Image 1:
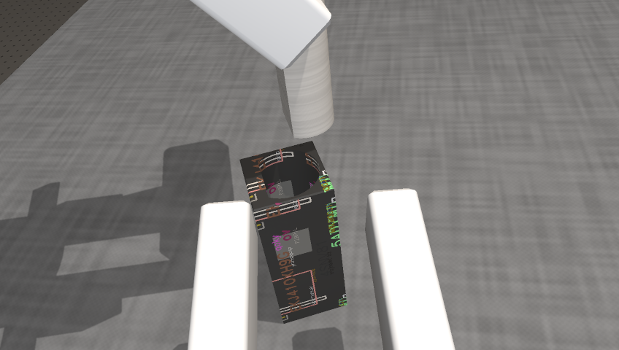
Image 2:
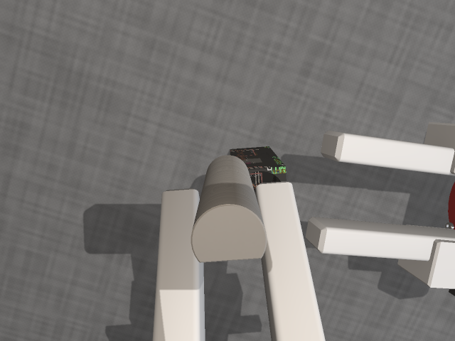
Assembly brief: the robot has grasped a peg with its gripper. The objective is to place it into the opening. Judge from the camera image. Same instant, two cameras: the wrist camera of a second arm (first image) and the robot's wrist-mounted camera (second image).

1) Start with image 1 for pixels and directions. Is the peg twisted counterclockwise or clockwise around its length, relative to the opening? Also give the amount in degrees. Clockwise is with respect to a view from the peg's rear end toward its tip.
0°
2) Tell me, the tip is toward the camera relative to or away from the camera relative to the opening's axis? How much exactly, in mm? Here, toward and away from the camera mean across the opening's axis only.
away, 17 mm
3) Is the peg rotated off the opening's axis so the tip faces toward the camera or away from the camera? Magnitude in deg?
toward, 1°
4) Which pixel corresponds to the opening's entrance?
[284, 173]
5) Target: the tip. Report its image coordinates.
[304, 121]
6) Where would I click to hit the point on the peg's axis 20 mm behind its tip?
[297, 67]
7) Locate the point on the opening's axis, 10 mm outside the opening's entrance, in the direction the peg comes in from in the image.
[279, 148]
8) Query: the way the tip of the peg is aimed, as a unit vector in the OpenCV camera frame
[0.10, 0.74, 0.66]
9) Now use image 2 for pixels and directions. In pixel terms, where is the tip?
[227, 176]
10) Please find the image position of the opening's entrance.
[260, 193]
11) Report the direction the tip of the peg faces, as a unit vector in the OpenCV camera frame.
[0.00, -0.20, 0.98]
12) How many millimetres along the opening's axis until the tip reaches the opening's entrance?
6 mm
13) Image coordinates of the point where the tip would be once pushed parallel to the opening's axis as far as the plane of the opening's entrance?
[227, 173]
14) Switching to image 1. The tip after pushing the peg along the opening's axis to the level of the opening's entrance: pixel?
[306, 135]
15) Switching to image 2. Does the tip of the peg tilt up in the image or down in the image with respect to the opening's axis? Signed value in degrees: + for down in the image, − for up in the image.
1
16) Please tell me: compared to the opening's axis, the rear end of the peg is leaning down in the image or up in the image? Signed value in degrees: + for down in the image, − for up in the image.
-1
